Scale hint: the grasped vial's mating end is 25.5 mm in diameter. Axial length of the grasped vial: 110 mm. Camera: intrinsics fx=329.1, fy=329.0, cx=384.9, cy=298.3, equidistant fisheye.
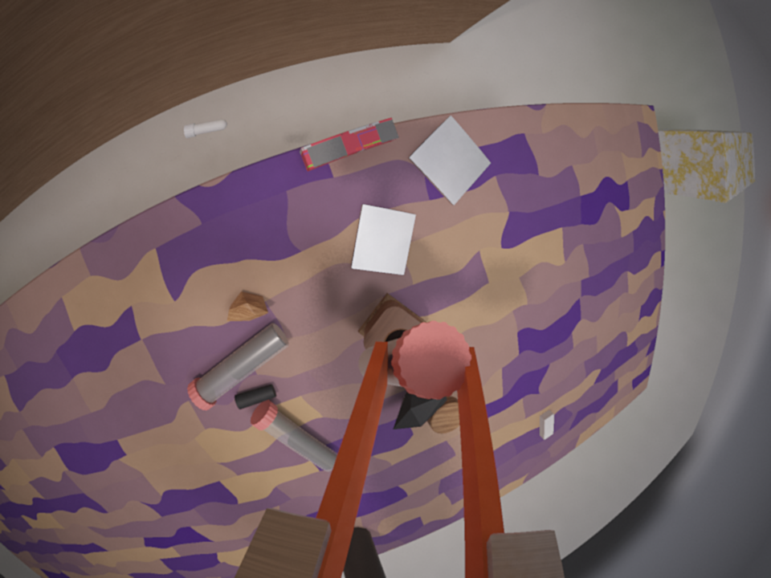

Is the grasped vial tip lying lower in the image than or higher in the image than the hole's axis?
lower

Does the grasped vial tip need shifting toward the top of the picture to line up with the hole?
yes

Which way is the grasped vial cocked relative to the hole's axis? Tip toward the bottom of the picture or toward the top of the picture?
down

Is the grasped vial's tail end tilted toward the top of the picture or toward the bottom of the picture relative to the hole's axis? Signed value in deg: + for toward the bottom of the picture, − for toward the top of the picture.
-18

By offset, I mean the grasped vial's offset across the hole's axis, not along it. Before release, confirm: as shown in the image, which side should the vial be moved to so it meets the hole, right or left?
Right

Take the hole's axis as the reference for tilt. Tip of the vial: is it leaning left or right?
Left.

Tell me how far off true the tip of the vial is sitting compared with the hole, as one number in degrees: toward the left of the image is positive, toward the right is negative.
12°
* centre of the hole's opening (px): (400, 345)
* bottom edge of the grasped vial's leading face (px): (376, 379)
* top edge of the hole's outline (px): (400, 329)
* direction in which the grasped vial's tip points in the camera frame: [-0.25, 0.20, 0.95]

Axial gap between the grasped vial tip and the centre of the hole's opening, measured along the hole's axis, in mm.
Unclear at this size: roughly 31 to 60 mm. A closer look would help.
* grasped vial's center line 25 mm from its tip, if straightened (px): (376, 375)
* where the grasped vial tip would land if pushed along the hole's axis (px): (374, 349)
